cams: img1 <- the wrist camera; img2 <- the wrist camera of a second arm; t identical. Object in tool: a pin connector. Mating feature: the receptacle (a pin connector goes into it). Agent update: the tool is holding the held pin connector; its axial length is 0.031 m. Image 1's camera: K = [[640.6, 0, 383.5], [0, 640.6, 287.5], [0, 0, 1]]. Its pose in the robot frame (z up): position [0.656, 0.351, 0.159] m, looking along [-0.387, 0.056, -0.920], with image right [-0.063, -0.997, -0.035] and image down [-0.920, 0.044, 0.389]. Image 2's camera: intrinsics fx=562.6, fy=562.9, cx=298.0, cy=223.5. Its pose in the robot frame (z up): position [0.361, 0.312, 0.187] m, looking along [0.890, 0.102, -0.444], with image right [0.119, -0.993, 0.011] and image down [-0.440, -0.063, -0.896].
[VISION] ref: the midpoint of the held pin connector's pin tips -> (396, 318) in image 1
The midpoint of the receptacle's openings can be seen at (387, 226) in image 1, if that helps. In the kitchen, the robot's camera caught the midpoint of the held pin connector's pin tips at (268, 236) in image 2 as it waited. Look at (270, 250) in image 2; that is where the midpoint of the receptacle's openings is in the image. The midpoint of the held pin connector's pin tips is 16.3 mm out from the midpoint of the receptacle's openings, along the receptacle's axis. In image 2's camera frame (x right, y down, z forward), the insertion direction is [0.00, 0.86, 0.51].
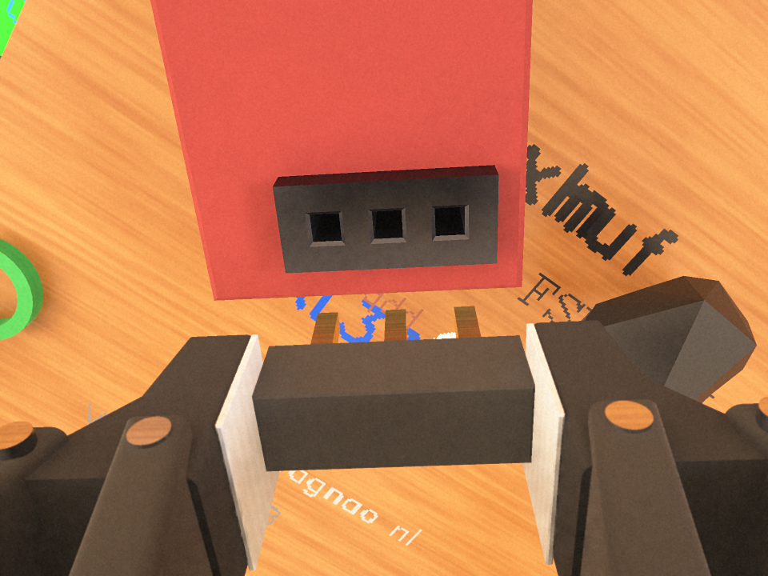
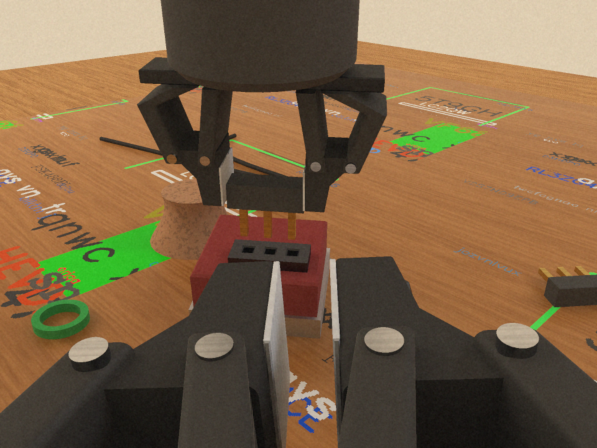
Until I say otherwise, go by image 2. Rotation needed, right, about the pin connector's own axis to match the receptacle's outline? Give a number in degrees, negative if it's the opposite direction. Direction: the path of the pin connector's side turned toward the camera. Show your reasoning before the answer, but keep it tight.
Across its leading end, its midline runs from (241, 234) to (295, 237)
Matched to the receptacle, that would run from (241, 234) to (295, 237)
So it's rolled about 0°
So: 0

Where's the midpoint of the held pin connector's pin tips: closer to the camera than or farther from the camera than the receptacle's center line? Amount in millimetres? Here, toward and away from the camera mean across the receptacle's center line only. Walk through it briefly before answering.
Image 2: leading end at (268, 236), receptacle at (270, 250)
Image 1: leading end at (396, 318), receptacle at (387, 226)
Let g be the gap along the axis, d the offset away from image 2's camera, and s the offset to the right in image 2
s ≈ -0.8 mm
In image 2 it looks 7.4 mm out along the axis: 0.83 g + 0.55 d = 7.4
In image 1 it looks 16.1 mm out along the axis: 0.37 g - 0.88 d - 0.28 s = 16.1
Solving: g = 16.3 mm, d = -11.2 mm
So: 11.2 mm closer

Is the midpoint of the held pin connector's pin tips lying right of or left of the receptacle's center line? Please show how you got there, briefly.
Leading end at (268, 236), receptacle at (270, 250)
Gap along the axis ≈ 16.3 mm
Pushed straight in, it lands at (269, 262)
Its miss has a component of 1.4 px left
Scale that way ≈ 1.91 px/mm
Offset = 1.4 / 1.91 = 0.7 mm
So: Left
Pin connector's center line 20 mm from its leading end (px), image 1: (395, 384)
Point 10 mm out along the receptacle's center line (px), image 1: (386, 247)
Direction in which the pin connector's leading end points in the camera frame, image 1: [0.02, -0.45, 0.89]
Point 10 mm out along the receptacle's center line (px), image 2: (269, 234)
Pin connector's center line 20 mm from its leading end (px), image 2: (267, 200)
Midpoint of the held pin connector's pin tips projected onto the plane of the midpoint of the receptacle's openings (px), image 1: (397, 277)
